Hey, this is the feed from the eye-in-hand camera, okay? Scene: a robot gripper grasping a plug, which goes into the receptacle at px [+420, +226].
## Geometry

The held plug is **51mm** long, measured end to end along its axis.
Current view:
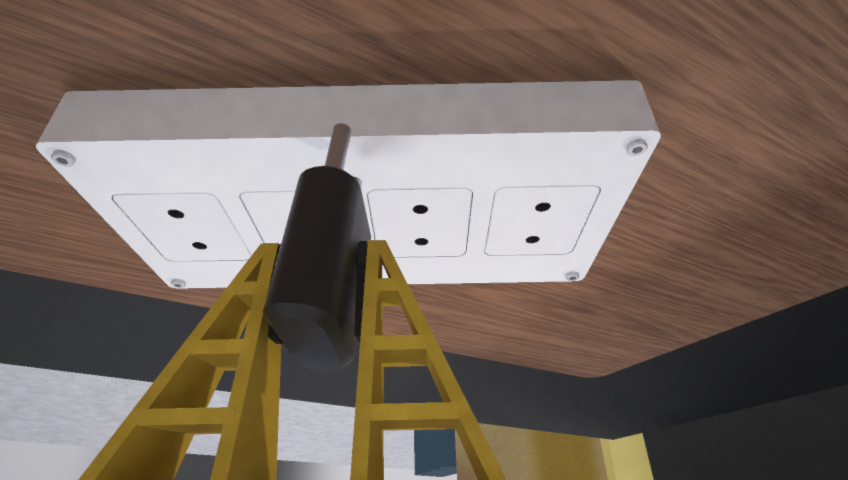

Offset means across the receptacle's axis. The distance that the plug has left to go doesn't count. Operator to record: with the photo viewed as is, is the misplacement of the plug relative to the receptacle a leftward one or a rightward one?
Leftward
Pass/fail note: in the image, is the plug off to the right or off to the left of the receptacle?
Off to the left
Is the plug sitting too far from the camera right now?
No
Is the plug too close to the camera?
Yes.
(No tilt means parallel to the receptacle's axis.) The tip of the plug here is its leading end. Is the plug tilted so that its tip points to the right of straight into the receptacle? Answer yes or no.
yes
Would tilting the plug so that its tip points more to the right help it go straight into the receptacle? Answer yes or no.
no
